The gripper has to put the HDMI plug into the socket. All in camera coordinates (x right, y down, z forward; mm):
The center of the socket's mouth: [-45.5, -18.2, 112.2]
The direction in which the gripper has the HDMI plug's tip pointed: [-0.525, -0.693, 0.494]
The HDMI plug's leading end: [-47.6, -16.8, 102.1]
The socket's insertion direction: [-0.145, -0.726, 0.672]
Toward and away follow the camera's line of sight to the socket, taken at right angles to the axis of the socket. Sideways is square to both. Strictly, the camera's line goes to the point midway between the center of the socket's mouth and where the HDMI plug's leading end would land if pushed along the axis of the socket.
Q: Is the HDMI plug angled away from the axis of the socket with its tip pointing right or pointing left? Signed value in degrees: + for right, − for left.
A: -24

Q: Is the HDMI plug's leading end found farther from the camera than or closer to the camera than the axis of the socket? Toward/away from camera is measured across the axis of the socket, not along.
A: closer

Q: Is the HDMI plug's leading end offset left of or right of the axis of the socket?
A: left
